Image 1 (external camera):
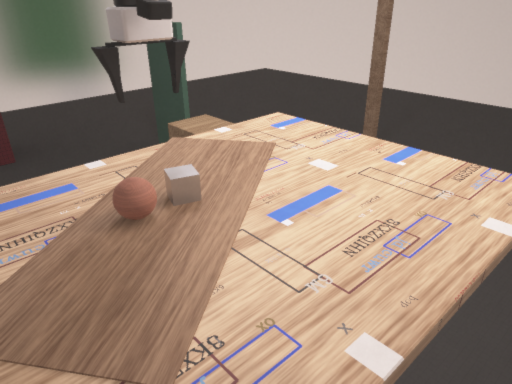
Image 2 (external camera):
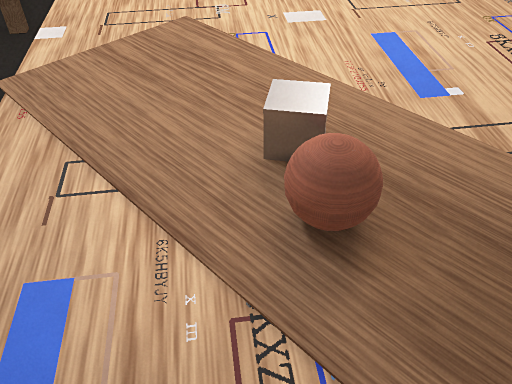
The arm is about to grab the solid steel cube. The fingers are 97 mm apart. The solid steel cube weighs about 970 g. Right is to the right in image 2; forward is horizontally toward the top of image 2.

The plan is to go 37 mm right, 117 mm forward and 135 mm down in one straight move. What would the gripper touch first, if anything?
Nothing
